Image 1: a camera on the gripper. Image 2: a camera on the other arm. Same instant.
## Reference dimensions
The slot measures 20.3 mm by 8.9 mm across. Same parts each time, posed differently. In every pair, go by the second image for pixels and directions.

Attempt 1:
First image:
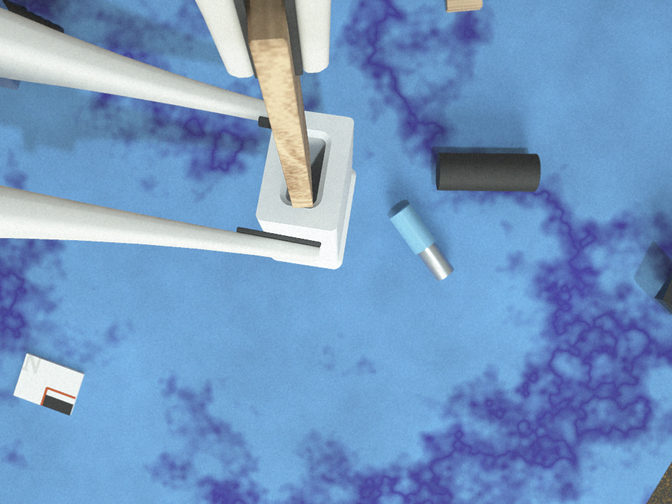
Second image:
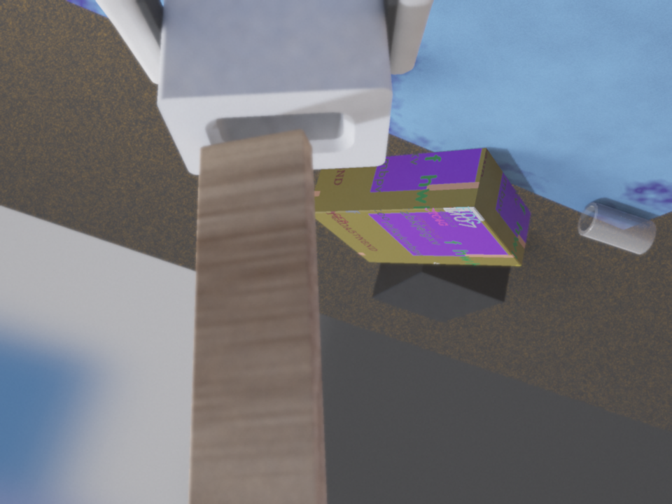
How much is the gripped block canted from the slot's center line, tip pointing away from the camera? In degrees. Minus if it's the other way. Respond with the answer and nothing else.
0
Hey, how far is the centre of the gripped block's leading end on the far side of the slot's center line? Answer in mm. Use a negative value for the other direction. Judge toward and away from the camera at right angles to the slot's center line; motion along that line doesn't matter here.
0
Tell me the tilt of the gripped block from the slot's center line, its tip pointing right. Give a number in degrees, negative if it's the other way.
0
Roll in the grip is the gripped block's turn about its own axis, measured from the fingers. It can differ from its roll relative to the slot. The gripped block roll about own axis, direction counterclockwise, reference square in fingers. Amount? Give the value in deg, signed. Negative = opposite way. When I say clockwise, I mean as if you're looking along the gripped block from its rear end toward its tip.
0
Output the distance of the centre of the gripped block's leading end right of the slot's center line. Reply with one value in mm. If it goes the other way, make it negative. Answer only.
-4
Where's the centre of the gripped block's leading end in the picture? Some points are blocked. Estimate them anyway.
[256, 145]
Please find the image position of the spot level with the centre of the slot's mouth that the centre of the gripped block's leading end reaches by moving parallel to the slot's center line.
[256, 135]
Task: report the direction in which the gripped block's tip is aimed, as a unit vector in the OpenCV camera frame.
[-0.05, -0.93, 0.36]

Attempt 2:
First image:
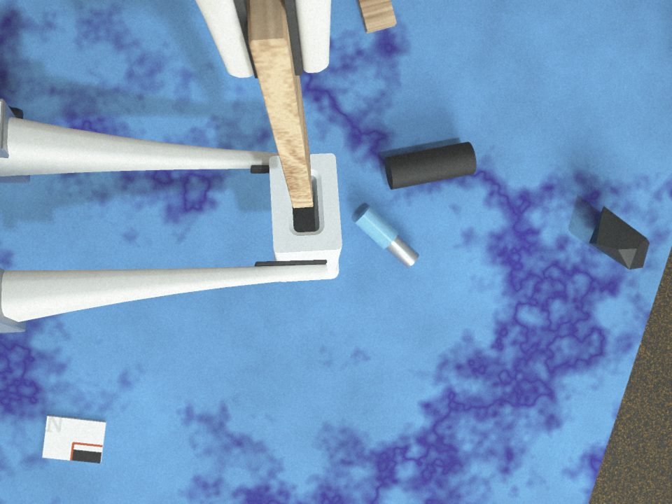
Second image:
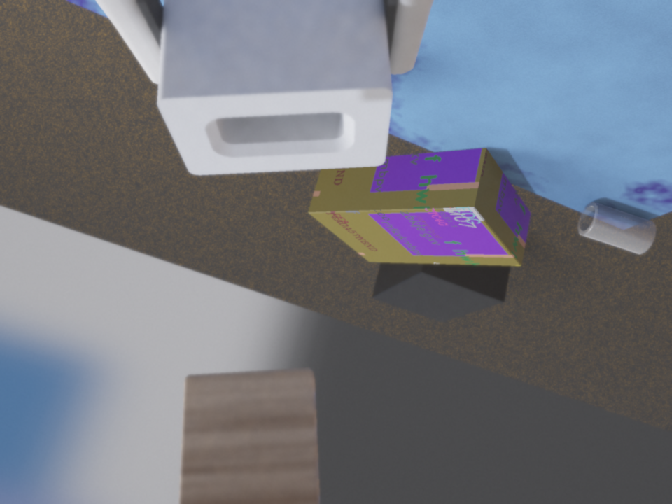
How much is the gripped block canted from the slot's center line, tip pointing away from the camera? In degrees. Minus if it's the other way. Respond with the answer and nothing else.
+4
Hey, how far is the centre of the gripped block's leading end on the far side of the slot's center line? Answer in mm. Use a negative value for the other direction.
-1
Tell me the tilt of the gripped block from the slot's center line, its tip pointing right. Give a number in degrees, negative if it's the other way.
0
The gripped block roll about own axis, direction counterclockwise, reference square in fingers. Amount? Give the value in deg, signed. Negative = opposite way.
0
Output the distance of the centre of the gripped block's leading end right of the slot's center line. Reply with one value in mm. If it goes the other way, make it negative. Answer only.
-5
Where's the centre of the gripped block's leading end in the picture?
[251, 375]
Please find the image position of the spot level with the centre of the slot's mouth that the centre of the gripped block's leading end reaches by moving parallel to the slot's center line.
[251, 132]
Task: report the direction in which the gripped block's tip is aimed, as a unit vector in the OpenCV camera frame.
[-0.05, -0.91, 0.42]

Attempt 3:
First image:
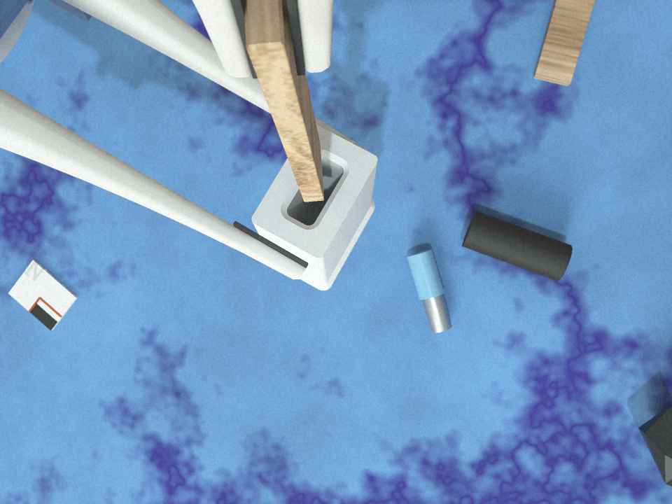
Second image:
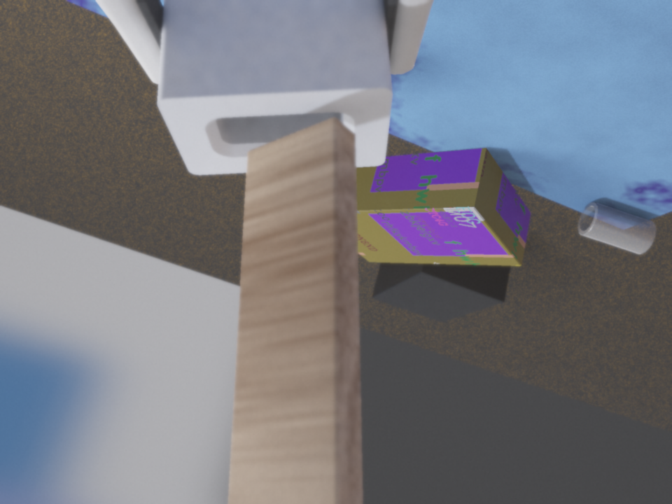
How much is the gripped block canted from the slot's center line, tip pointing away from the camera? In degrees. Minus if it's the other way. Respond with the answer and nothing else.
+1
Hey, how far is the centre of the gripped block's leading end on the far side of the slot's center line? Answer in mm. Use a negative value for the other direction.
-3
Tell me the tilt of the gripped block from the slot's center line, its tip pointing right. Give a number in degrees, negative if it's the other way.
+3
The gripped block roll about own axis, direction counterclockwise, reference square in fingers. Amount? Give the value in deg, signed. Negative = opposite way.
0
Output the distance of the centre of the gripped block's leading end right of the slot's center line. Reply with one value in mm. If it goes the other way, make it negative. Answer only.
+3
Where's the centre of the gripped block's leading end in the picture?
[300, 140]
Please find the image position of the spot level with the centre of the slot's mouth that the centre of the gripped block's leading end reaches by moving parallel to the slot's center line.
[299, 126]
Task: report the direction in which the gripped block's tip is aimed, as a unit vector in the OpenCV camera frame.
[-0.01, -0.92, 0.38]

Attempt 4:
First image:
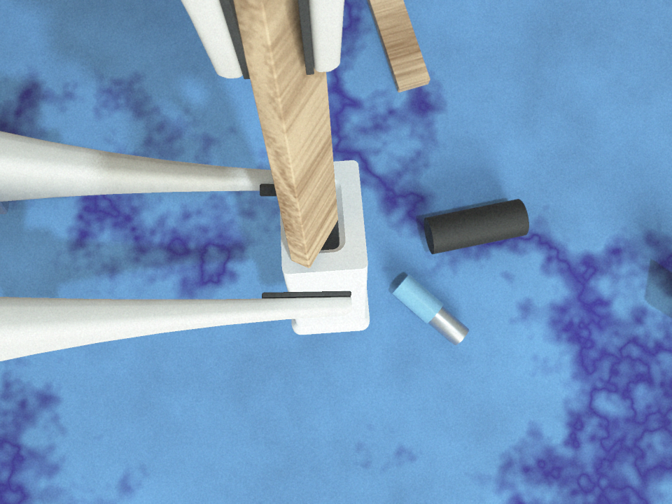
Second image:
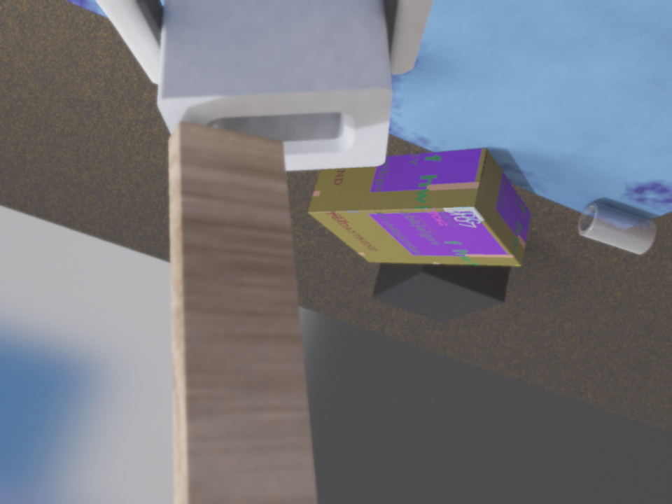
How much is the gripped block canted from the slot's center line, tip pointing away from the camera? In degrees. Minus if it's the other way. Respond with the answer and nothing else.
+1
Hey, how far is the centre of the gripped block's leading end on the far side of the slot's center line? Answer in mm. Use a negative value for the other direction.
-1
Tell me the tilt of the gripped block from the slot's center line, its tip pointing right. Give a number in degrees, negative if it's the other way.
-3
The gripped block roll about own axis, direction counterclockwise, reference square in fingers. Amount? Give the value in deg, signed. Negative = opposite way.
-30
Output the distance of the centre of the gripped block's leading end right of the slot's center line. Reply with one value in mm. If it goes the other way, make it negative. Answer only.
-9
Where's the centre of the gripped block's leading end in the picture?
[227, 138]
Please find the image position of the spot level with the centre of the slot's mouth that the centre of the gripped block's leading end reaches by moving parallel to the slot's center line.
[227, 131]
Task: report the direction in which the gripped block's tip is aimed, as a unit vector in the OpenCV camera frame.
[-0.11, -0.92, 0.38]

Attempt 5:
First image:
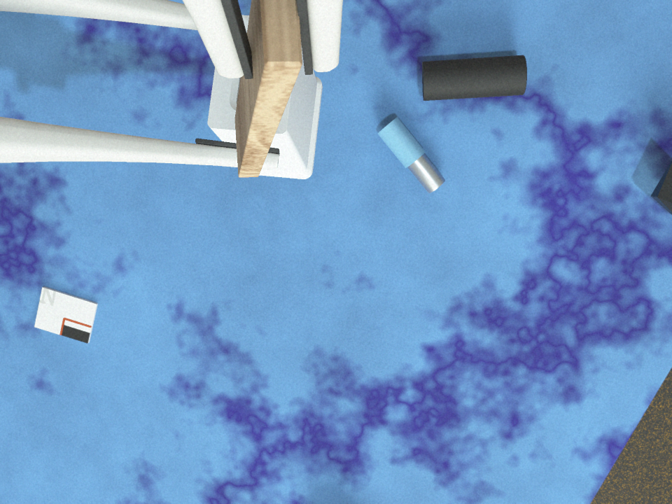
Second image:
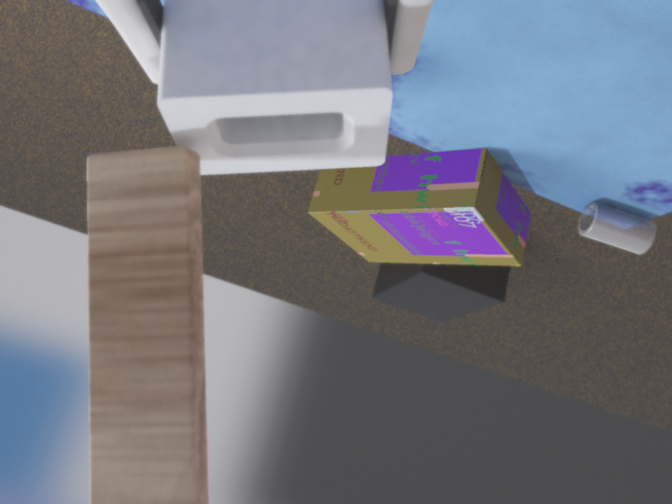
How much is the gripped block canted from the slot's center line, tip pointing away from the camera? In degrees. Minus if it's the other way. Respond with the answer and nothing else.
-16
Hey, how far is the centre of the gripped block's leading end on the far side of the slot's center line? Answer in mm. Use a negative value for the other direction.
+6
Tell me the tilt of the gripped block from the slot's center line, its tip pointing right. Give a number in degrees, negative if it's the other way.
-3
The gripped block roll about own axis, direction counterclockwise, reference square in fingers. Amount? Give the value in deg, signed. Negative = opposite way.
0
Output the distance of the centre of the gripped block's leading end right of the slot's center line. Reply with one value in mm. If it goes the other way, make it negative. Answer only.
-22
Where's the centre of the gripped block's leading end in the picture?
[144, 153]
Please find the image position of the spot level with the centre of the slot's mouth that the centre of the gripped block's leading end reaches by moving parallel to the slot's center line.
[144, 146]
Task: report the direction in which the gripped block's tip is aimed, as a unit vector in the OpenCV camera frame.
[-0.04, -1.00, 0.09]
